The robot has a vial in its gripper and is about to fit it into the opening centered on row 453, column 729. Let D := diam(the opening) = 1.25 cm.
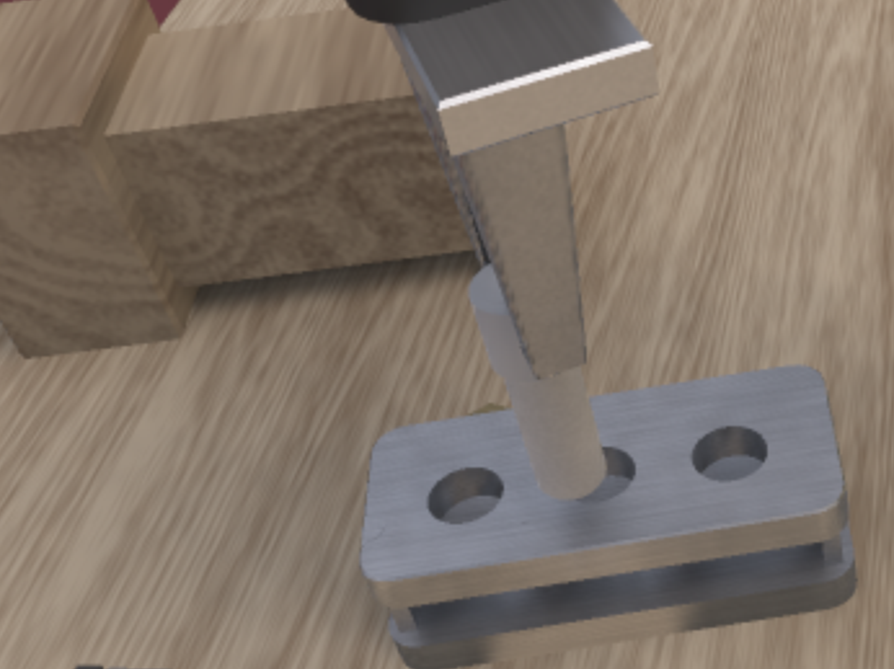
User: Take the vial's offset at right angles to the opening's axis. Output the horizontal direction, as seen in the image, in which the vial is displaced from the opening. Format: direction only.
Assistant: left
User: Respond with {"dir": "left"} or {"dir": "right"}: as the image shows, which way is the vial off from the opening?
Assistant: {"dir": "left"}
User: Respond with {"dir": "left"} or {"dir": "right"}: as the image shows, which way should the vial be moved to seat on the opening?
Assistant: {"dir": "right"}
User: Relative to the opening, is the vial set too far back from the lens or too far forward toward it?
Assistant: Too far forward toward the lens, 3.5 mm.
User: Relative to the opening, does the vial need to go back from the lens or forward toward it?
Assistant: Back from the lens, 3.5 mm.
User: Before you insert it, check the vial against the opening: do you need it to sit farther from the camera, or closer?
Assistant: Farther
